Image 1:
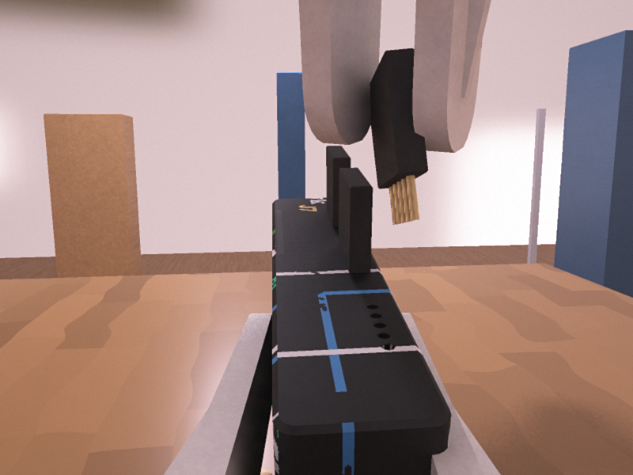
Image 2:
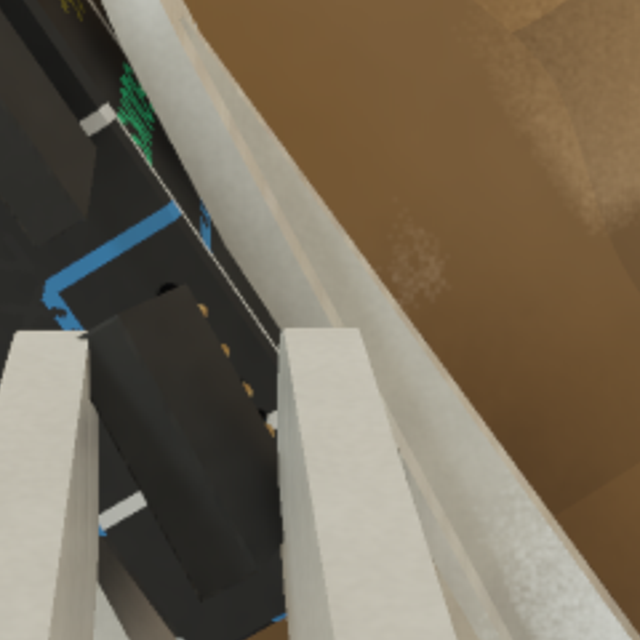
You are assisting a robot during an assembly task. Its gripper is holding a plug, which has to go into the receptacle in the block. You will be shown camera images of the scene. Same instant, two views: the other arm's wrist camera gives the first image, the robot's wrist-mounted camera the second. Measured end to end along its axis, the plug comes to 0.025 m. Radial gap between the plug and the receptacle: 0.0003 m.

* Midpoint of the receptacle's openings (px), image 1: [379, 324]
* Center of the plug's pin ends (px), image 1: [405, 222]
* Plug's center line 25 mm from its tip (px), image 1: [388, 71]
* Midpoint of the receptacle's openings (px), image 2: [213, 358]
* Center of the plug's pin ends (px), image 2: [243, 392]
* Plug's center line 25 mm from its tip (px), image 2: [159, 457]
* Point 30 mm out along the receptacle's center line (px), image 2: [221, 530]
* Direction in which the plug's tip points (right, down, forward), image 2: [0.28, 0.01, 0.96]
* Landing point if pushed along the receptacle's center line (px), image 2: [236, 308]
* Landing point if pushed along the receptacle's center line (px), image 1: [400, 315]
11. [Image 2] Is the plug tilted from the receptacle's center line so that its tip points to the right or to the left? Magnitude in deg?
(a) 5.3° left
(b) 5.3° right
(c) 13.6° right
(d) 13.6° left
c
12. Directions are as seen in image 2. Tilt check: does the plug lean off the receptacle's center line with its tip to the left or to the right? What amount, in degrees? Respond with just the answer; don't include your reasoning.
Right, 13.6°
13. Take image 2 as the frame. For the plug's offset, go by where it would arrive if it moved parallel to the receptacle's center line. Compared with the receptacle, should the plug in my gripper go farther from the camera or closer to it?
It should go farther from the camera.
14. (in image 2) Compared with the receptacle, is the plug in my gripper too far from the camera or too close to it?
It's too close to the camera.
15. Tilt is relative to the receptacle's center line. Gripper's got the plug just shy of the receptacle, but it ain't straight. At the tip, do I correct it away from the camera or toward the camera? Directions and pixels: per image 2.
Toward
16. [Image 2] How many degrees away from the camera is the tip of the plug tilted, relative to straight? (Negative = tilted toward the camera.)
16.0°
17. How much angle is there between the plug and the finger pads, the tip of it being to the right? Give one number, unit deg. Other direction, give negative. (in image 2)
+14.4
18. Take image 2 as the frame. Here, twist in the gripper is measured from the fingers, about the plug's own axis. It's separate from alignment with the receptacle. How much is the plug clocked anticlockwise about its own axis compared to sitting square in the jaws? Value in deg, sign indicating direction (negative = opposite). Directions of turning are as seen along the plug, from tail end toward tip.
+29.8
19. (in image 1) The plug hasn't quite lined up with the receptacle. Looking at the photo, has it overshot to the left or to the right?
It has overshot to the right.
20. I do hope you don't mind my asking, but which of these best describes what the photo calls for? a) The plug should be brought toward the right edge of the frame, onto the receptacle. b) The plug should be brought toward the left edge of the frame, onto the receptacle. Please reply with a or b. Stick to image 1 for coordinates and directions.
b
